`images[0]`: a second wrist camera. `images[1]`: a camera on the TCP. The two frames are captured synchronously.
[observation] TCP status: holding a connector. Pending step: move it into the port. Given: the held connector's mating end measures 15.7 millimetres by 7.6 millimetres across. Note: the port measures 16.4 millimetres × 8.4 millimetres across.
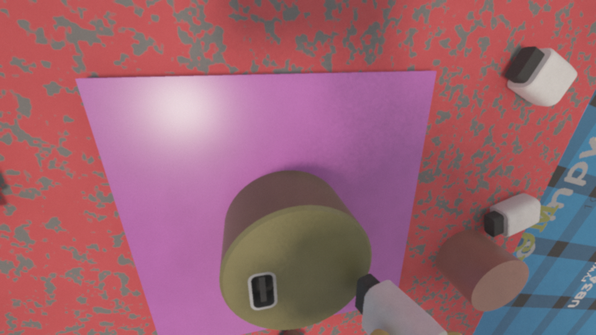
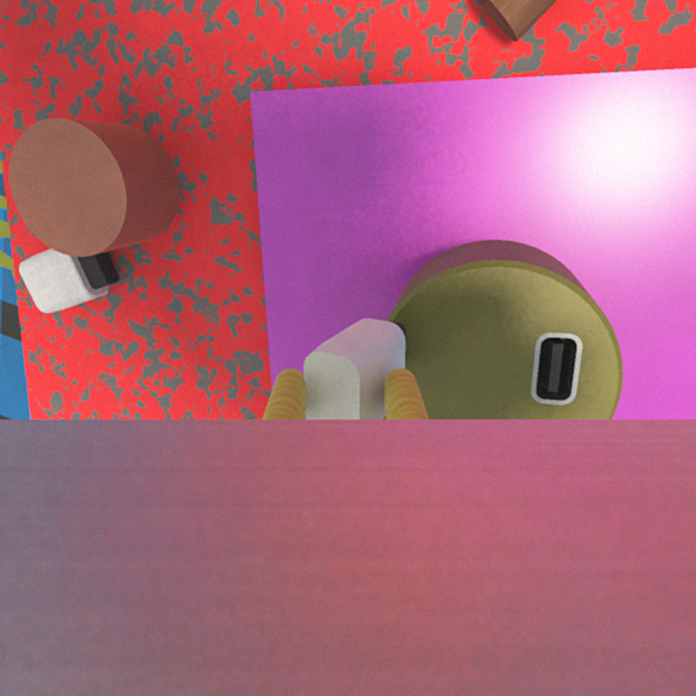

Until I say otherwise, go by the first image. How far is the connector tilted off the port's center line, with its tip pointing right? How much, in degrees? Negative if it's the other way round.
-15

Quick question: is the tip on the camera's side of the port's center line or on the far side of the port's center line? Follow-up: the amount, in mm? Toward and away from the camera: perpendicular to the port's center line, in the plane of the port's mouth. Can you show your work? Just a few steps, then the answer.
The first image: tip at (362, 290), port at (263, 291)
The second image: tip at (391, 351), port at (556, 369)
Let g be the gap along the axis, d the offset away from the first image's camera, and s the offset to the right in the first image
s ≈ 37.6 mm
In the first image it looks 6.5 mm out along the axis: 0.73 g + 0.66 d - 0.16 s = 6.5
In the second image it looks -15.9 mm out along the axis: 0.38 g - 0.91 d - 0.14 s = -15.9
Solving: g = 4.8 mm, d = 13.7 mm
Final answer: far side, 13.7 mm

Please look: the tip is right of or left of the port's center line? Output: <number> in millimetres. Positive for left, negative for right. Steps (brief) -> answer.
Tip at (362, 290), port at (263, 291)
Gap along the axis ≈ 4.7 mm
Pushed straight in, it lands at (357, 281)
Its miss has a component of 93.2 px right
Scale that way ≈ 2.48 px/mm
Offset = 93.2 / 2.48 = 37.6 mm
Final answer: -37.6

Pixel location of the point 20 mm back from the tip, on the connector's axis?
(402, 331)

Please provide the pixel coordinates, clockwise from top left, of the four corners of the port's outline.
(250, 277), (272, 273), (274, 304), (253, 308)

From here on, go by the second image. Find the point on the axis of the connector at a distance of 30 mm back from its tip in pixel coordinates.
(332, 399)

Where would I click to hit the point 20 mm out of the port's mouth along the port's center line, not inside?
(568, 403)

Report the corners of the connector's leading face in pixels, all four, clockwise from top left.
(378, 319), (406, 323), (405, 382), (377, 377)

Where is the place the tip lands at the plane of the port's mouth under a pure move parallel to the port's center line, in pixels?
(394, 345)
